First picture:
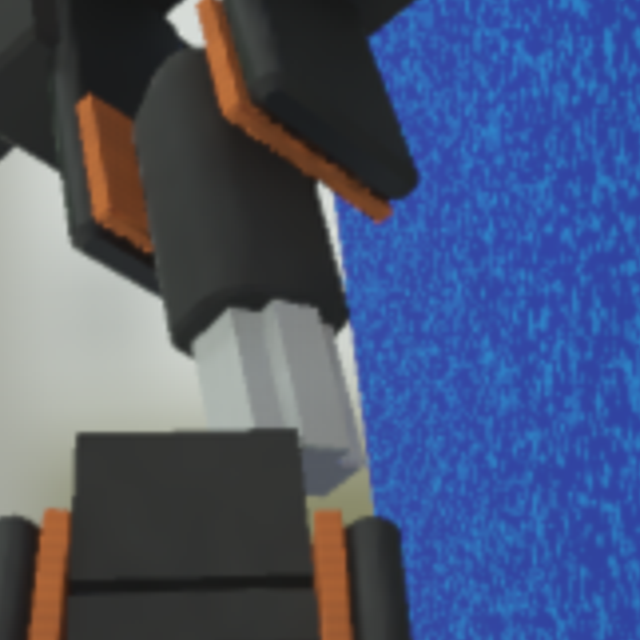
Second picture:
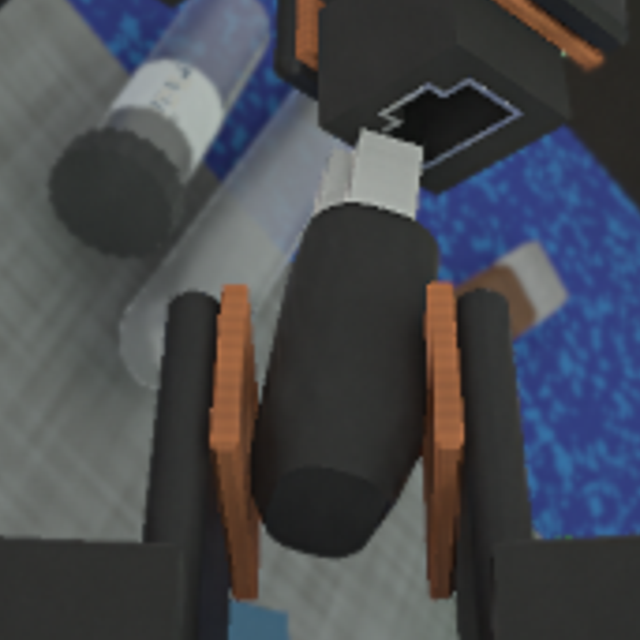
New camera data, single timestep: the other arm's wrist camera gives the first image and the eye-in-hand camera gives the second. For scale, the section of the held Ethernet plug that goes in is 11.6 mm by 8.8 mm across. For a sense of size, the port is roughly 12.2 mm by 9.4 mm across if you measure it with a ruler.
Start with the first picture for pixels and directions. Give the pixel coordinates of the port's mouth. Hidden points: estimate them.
(188, 504)

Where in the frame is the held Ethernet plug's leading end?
(293, 477)

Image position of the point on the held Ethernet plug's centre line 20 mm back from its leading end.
(252, 287)

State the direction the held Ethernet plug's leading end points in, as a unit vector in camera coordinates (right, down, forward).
[0.17, 0.80, -0.57]

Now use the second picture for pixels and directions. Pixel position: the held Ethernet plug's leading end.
(376, 179)

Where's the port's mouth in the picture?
(446, 125)

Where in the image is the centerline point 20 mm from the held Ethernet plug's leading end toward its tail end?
(356, 304)

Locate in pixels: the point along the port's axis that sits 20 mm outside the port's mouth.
(459, 294)

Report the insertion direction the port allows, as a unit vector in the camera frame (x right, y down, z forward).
[-0.05, -0.72, 0.69]

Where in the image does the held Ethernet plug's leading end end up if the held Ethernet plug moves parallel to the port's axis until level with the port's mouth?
(375, 161)

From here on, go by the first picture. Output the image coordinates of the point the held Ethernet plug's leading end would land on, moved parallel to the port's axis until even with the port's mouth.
(295, 496)

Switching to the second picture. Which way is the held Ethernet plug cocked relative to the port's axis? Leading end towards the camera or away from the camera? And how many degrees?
20 degrees away

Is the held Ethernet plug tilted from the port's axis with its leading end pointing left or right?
right

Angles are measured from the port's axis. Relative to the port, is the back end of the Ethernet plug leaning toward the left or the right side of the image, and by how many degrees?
Toward the left side, 6 degrees

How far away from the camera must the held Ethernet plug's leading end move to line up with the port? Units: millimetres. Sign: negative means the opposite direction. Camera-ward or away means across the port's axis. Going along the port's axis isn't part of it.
-6

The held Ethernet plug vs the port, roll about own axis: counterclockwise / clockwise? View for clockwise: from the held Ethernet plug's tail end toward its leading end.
counterclockwise

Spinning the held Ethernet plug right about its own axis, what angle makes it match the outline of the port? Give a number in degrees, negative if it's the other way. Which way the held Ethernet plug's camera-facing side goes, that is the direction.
30

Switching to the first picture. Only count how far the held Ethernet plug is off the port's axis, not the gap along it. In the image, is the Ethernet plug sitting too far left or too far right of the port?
Right

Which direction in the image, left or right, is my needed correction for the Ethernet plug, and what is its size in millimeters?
Left, 9 mm
